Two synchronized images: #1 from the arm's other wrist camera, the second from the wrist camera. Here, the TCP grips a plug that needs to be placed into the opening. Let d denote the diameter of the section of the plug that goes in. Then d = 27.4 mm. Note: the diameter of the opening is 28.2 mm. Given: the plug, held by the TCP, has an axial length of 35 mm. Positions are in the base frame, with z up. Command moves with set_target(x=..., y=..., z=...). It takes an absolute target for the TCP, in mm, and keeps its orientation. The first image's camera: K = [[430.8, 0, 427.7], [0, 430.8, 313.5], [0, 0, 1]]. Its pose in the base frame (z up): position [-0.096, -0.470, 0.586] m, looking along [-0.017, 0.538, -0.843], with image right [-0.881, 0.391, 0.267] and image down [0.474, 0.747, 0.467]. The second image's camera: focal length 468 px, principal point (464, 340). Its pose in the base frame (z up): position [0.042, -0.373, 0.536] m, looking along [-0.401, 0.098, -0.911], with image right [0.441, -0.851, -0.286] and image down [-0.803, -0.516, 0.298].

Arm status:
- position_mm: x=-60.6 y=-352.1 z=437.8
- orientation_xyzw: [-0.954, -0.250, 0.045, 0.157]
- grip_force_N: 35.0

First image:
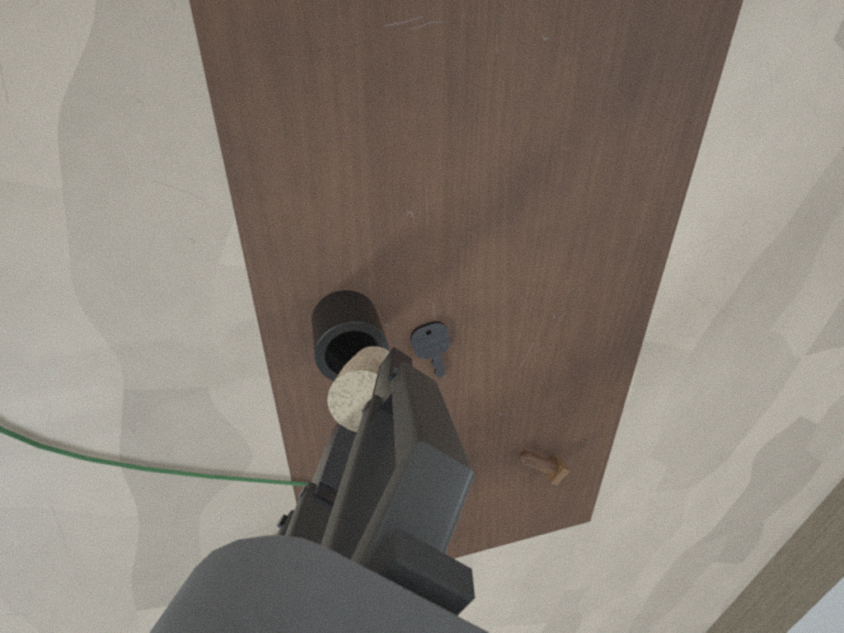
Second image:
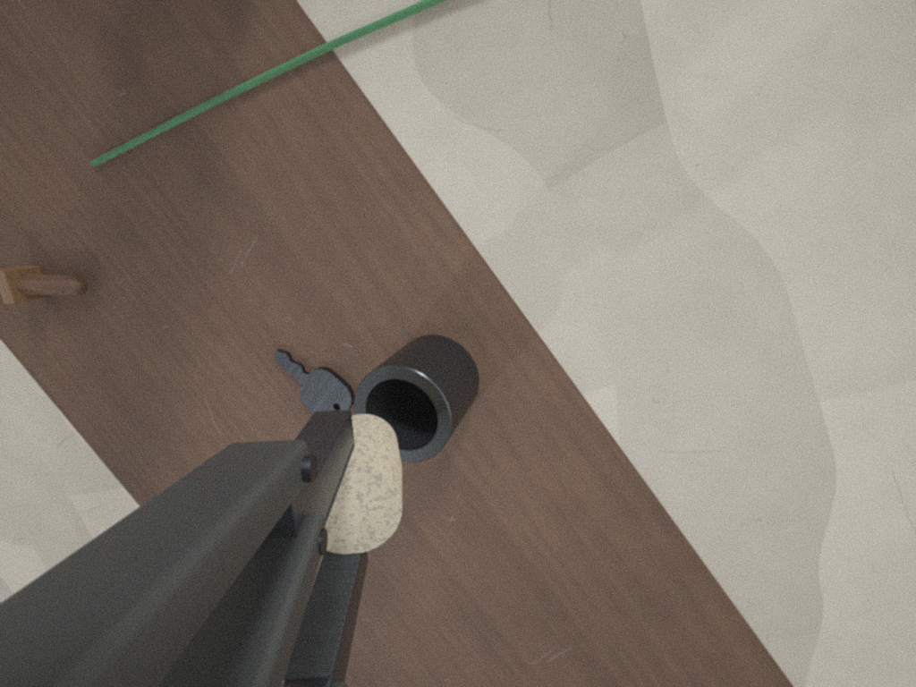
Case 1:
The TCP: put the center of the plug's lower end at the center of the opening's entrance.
set_target(x=-52.3, y=-356.7, z=424.6)
